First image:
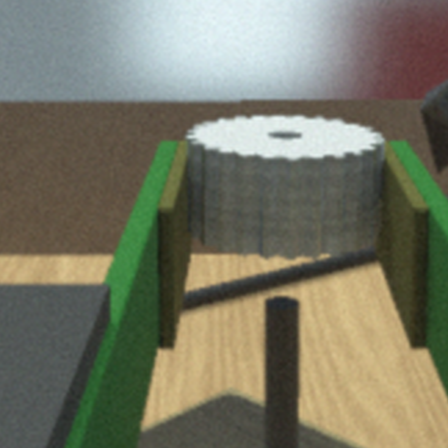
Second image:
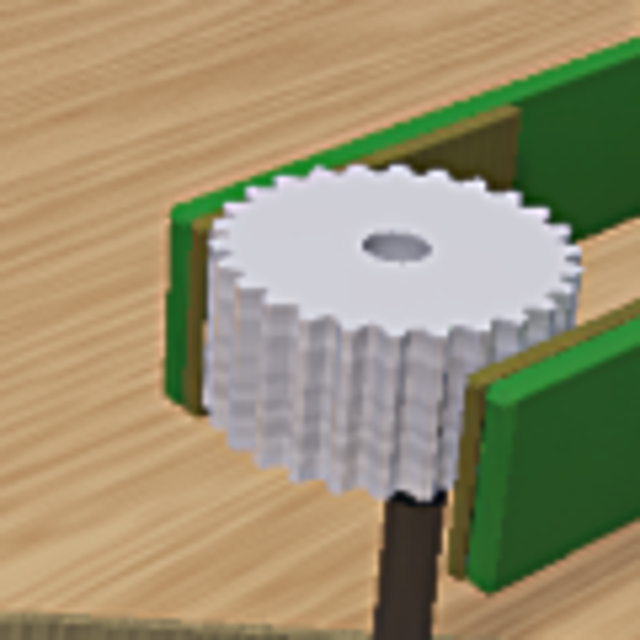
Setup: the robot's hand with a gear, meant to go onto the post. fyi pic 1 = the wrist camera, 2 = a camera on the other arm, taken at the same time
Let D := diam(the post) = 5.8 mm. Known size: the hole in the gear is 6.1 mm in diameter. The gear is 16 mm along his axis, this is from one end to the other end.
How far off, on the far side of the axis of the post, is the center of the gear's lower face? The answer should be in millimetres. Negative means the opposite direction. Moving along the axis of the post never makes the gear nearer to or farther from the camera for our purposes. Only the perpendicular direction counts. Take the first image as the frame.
5.4
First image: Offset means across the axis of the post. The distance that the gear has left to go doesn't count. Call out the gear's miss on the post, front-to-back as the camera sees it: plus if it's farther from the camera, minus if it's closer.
+5.4 mm
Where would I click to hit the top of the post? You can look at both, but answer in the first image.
(281, 302)
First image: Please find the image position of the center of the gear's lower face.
(283, 227)
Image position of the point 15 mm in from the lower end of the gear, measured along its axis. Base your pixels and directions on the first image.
(285, 138)
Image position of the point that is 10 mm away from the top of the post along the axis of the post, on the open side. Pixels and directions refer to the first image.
(282, 242)
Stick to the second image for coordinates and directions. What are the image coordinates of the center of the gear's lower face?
(383, 406)
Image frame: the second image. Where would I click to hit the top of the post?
(417, 490)
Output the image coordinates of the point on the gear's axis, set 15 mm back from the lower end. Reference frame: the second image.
(396, 253)
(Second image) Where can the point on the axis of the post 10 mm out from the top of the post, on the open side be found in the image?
(426, 396)
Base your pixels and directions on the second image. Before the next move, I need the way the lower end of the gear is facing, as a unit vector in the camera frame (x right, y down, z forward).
[-0.07, 0.79, 0.61]
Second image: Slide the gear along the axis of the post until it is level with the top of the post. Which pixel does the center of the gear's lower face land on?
(373, 508)
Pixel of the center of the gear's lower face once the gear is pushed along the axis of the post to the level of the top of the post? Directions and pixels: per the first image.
(282, 290)
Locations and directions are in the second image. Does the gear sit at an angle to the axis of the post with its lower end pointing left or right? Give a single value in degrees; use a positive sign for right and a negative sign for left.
0
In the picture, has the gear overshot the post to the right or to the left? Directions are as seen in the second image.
It has overshot to the left.
